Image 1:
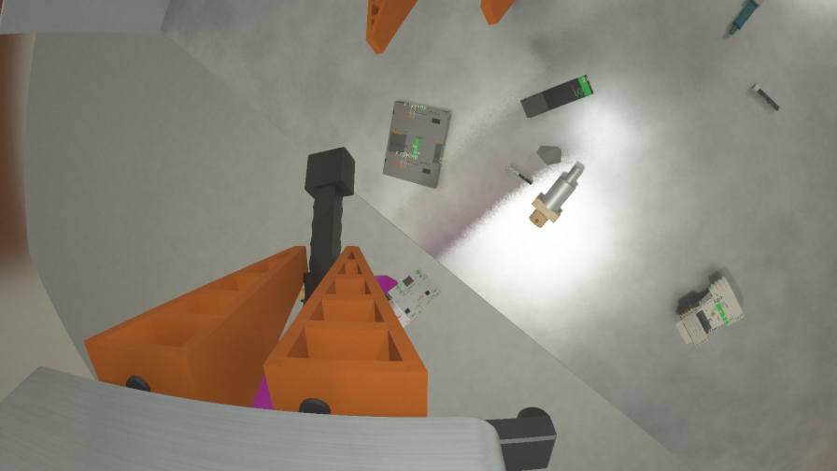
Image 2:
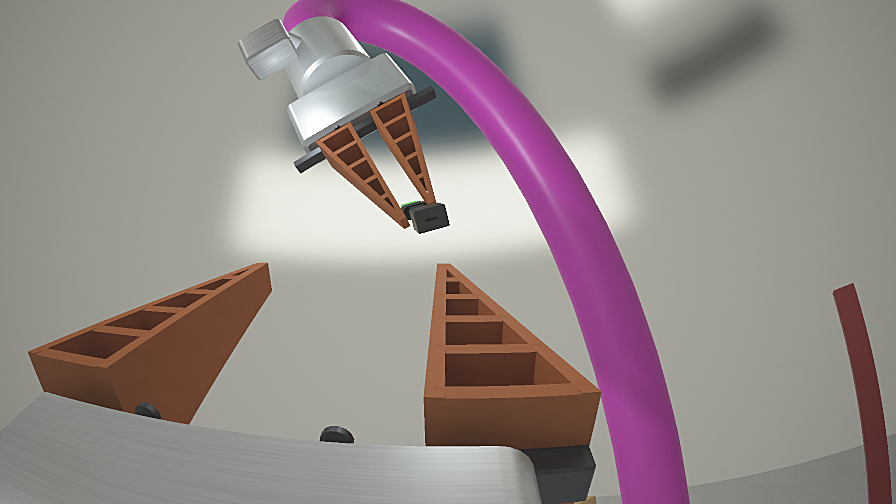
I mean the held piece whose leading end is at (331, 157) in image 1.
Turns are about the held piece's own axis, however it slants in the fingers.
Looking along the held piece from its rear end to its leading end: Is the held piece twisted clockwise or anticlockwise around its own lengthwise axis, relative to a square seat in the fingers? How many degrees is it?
Anticlockwise, 15 deg
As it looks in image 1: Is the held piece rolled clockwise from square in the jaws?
No
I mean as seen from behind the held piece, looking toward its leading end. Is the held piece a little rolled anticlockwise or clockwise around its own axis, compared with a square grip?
Anticlockwise
